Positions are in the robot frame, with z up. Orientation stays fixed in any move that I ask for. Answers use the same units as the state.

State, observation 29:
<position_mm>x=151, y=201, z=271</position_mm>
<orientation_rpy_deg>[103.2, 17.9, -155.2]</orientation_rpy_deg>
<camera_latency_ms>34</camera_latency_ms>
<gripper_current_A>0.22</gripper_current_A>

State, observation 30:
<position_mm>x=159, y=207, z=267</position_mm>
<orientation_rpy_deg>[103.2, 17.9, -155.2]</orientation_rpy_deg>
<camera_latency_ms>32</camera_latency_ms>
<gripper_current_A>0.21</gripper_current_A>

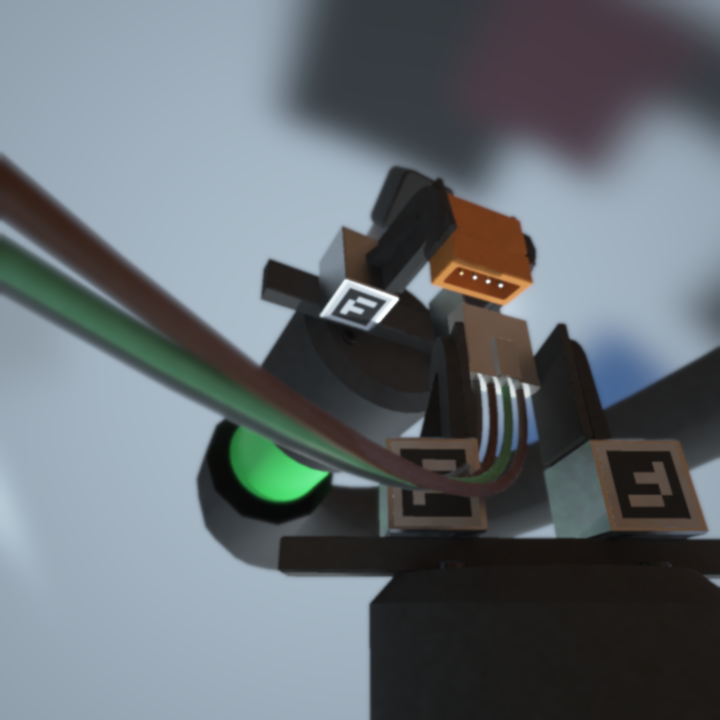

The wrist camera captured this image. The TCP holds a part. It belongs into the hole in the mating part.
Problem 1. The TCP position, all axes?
x=159, y=207, z=267

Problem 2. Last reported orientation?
[103.2, 17.9, -155.2]
